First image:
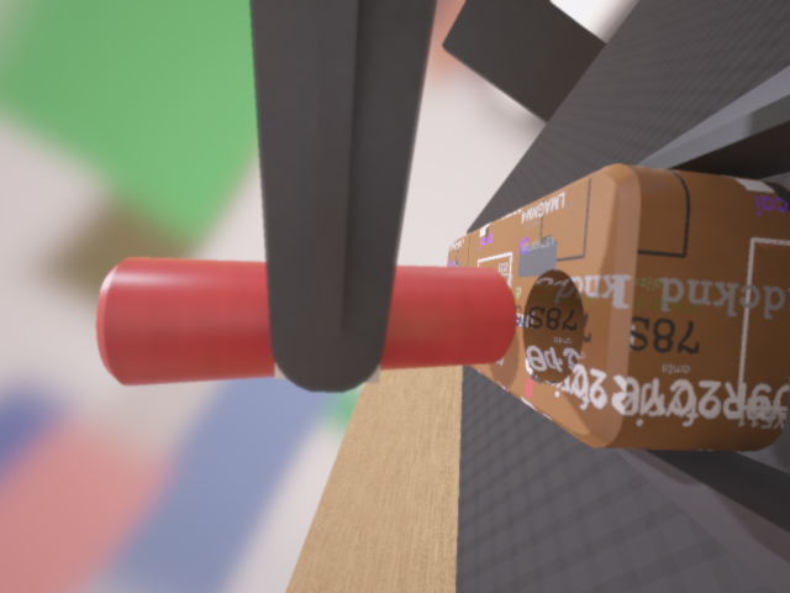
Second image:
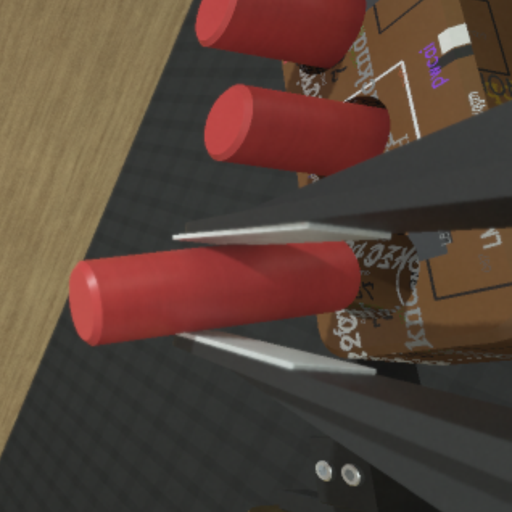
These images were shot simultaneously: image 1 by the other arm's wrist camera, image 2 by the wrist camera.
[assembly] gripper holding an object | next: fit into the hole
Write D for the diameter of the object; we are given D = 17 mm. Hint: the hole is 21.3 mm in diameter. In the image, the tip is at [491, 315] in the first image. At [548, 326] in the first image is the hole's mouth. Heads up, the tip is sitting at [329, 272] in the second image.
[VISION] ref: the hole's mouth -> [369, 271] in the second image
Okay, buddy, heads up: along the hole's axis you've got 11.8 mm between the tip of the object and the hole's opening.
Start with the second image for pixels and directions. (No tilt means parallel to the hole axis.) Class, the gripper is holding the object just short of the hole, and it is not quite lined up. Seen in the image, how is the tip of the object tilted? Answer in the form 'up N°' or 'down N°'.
up 12°

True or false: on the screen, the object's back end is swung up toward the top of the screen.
False

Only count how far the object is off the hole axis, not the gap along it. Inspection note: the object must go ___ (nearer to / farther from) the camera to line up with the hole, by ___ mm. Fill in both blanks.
Farther from, 1.9 mm

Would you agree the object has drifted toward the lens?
Yes

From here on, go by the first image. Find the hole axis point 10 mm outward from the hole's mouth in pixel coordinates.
[497, 323]

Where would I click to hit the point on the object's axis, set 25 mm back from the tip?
[352, 317]

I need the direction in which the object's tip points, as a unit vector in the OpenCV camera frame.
[0.95, 0.00, 0.30]

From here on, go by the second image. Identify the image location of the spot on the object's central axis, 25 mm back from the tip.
[223, 285]

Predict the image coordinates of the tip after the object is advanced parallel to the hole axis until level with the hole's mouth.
[377, 277]

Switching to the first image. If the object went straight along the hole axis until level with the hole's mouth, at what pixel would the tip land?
[554, 319]

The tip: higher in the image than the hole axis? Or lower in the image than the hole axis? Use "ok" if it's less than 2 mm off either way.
ok

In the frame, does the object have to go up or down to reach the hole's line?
It has to go down in the frame.
